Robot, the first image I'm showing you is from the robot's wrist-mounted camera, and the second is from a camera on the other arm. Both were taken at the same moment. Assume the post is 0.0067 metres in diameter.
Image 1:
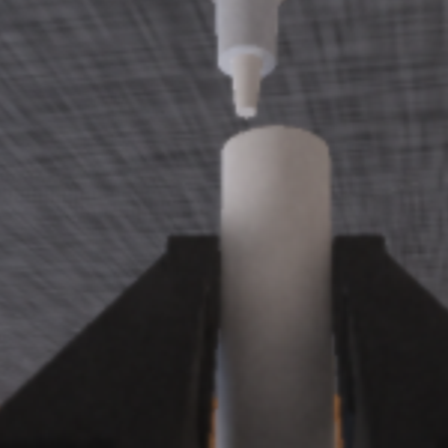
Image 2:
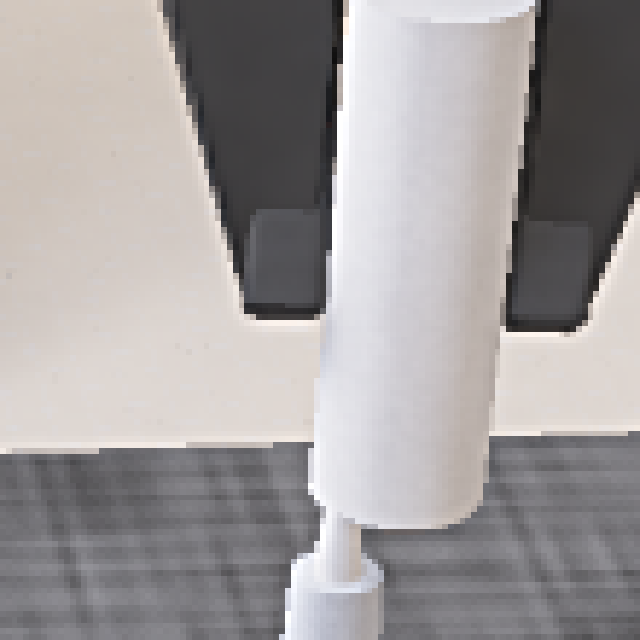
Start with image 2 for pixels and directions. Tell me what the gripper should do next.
Move the held workpiece 3.3 mm left and 3.7 mm away from the camera. Then guide it straight on.
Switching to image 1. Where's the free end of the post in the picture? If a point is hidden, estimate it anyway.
[246, 112]
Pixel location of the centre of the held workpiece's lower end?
[276, 151]
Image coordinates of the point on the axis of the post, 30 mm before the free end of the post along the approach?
[242, 404]
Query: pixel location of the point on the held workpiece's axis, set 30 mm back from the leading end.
[276, 437]
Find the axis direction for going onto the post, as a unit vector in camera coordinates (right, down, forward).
[0.00, -0.94, 0.33]
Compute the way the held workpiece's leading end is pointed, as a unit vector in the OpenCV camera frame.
[0.00, -0.94, 0.33]
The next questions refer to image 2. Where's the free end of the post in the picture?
[344, 493]
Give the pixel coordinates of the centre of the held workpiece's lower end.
[395, 492]
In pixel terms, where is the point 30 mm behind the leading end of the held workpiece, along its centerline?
[439, 47]
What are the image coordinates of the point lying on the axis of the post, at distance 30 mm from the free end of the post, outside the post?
[384, 55]
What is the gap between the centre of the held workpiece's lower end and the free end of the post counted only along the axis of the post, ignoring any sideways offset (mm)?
2.3 mm
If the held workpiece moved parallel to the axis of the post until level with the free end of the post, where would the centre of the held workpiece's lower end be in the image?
[392, 524]
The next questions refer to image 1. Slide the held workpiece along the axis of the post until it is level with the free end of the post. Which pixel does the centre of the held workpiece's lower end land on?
[276, 131]
